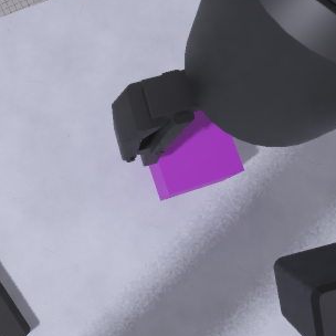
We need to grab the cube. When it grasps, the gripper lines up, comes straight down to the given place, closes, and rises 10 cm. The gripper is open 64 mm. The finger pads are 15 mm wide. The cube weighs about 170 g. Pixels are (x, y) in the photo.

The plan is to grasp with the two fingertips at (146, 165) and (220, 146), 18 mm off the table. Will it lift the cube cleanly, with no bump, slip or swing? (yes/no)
yes
